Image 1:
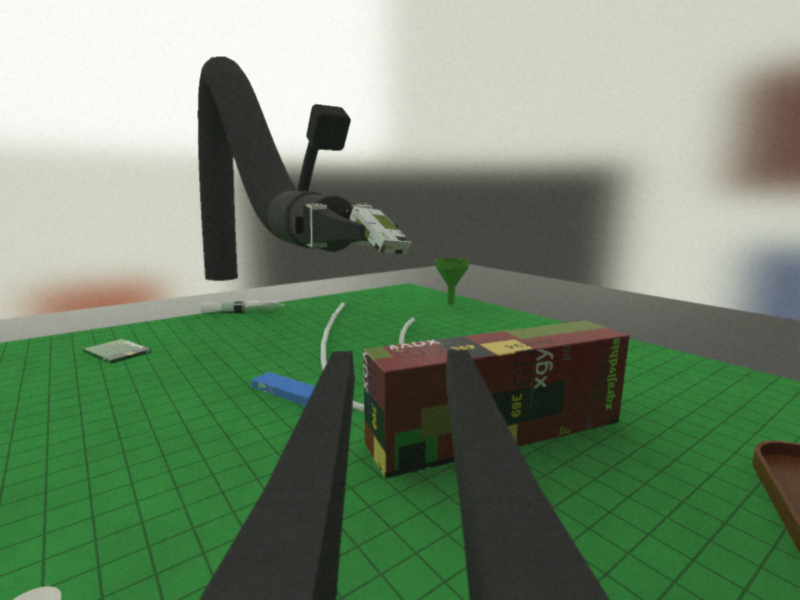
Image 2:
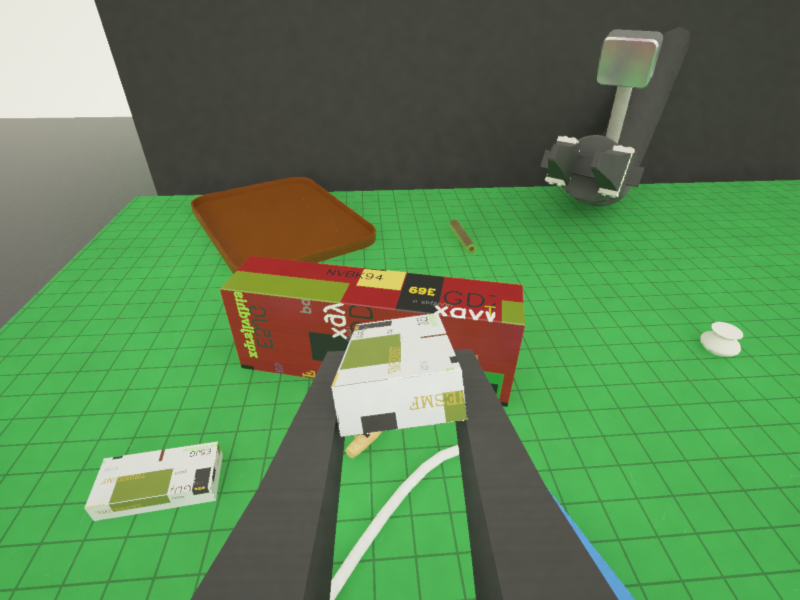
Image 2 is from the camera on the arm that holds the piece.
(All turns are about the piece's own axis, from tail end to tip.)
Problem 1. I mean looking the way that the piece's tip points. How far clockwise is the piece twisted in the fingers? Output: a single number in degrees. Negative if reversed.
-7
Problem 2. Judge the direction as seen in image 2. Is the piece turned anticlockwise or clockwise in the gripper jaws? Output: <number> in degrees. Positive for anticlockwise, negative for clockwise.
7
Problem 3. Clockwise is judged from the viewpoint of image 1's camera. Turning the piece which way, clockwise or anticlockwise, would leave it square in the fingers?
Anticlockwise
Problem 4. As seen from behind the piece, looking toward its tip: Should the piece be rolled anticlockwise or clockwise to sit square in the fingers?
Clockwise
